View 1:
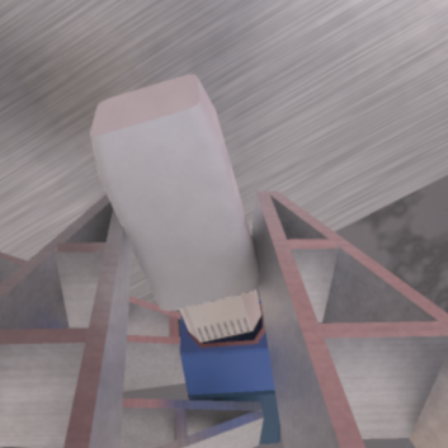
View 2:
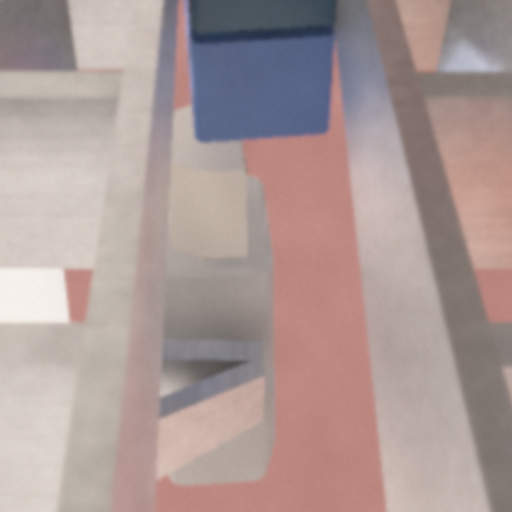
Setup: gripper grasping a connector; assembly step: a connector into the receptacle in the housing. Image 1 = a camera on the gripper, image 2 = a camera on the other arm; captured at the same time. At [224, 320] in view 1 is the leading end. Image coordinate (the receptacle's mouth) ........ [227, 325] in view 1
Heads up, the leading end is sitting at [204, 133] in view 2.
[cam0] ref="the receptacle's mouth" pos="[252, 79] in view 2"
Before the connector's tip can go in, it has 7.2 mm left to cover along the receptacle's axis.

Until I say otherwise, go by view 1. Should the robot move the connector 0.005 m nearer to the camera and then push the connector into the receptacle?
Not yet. That move goes the wrong way. Swing the connector's rear end 10° to the right, pivoting on its leading end. Roll it 2° clockwise, as seen from its rear end. Move the connector 0.005 m further from the camera. Then push it straight in.

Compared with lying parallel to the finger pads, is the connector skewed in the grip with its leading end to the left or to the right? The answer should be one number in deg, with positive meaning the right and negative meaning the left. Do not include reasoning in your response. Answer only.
17
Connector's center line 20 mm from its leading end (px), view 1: [195, 239]
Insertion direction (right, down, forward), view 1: [0.12, 0.79, 0.60]
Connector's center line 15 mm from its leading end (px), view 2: [208, 241]
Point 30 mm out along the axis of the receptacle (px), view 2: [251, 263]
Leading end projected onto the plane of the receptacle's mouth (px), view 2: [203, 84]
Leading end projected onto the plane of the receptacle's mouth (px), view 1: [227, 346]

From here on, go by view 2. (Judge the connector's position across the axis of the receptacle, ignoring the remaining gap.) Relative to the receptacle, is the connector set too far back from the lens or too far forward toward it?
Too far forward toward the lens, 1 mm.

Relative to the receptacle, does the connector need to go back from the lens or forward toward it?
Back from the lens, 1 mm.
